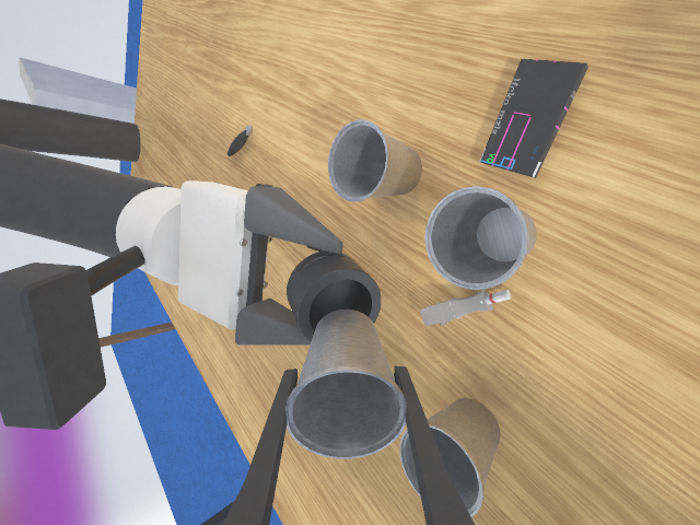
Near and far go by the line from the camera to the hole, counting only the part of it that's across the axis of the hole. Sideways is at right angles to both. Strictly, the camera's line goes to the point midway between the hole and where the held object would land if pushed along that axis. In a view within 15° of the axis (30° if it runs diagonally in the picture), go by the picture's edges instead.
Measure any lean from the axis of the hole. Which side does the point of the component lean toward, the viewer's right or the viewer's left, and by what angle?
The viewer's right, 19°
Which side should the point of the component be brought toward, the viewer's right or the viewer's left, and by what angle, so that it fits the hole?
The viewer's left, 19°
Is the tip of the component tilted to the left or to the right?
The tip is tilted to the right.
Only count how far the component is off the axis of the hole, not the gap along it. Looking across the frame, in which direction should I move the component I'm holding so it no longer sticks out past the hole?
To the right.
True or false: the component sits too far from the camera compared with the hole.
True
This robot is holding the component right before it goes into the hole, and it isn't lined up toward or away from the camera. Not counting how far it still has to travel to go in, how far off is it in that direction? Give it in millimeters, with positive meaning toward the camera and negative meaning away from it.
-7 mm
